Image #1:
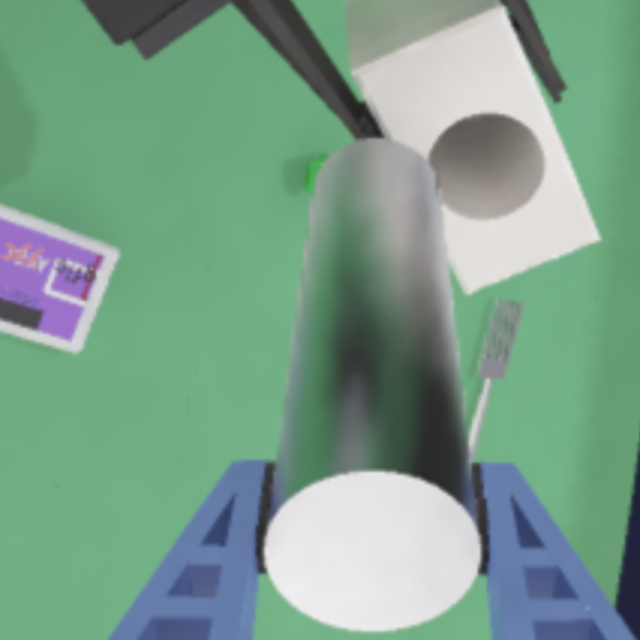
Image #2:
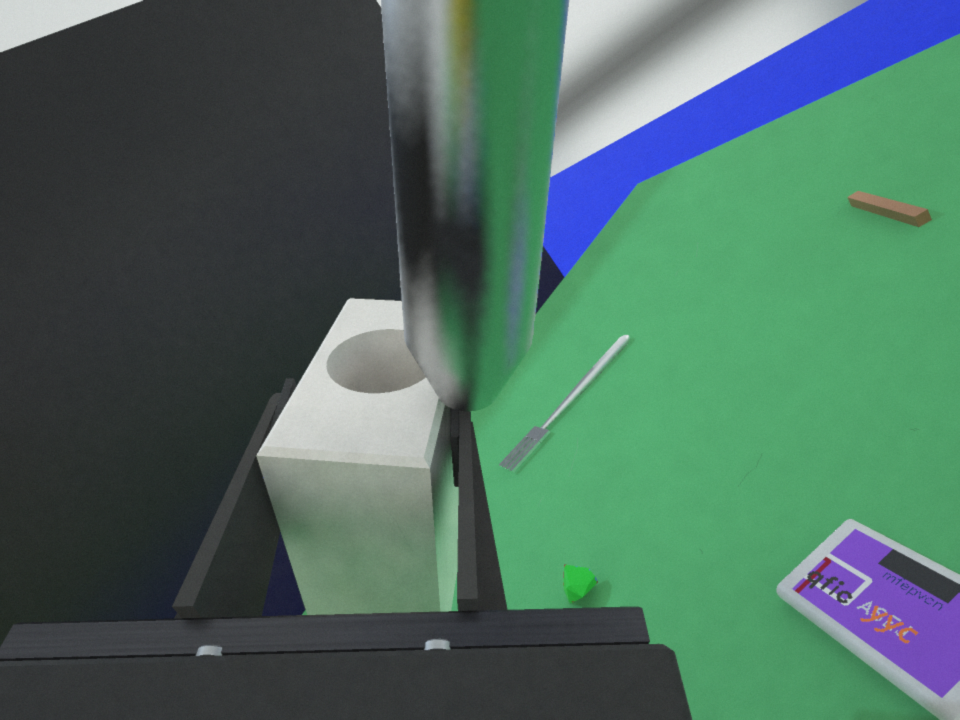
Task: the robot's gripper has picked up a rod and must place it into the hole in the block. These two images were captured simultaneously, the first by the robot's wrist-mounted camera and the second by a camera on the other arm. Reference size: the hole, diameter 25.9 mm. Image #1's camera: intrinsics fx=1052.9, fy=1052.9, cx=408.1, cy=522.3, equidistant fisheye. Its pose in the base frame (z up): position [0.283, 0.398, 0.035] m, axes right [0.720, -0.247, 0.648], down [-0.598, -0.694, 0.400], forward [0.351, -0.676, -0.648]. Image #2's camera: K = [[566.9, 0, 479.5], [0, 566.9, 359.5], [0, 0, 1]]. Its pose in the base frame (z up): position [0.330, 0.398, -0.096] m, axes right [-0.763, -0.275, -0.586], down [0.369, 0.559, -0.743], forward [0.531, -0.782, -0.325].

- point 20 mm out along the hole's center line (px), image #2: [373, 282]

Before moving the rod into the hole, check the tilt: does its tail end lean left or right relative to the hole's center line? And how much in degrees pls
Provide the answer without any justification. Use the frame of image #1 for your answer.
3° left

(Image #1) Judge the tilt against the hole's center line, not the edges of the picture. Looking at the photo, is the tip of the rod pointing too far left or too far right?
It's pointing too far right.
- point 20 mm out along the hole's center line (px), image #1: [500, 207]

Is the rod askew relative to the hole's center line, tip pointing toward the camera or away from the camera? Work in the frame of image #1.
away

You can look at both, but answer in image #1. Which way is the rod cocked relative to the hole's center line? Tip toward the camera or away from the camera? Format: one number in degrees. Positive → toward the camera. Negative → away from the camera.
-3
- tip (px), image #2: [467, 389]
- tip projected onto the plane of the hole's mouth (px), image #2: [467, 391]
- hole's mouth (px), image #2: [382, 358]

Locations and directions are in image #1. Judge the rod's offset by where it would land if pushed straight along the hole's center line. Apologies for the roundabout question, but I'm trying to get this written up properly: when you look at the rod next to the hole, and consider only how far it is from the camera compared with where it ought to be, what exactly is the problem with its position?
It's too close to the camera

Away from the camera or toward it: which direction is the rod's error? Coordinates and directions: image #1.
Toward the camera.
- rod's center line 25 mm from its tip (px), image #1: [375, 216]
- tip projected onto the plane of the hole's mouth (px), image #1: [376, 168]
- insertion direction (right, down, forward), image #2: [0.00, 0.81, 0.58]
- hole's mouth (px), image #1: [486, 167]
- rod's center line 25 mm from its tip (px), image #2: [469, 291]
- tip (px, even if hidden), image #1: [376, 169]

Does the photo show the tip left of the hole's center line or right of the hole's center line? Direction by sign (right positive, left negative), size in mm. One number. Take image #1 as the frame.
-23

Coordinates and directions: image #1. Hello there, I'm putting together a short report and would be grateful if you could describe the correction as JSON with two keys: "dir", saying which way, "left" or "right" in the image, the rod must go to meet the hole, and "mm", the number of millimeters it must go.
{"dir": "right", "mm": 23}
